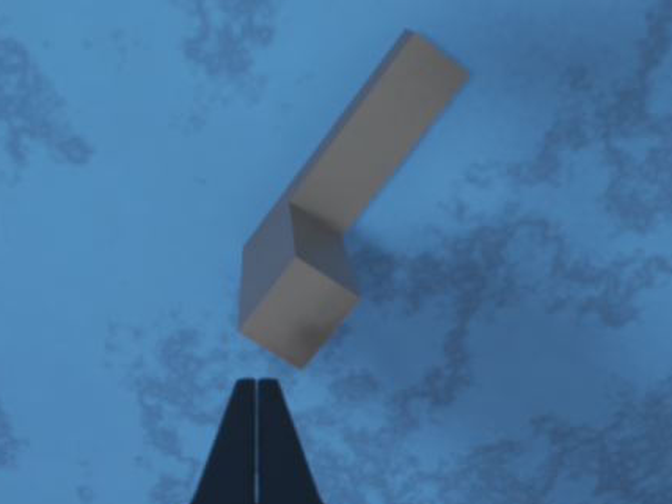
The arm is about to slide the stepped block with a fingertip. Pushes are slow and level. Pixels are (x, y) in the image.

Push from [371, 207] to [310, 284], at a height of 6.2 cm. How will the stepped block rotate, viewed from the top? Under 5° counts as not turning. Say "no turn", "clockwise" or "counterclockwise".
no turn
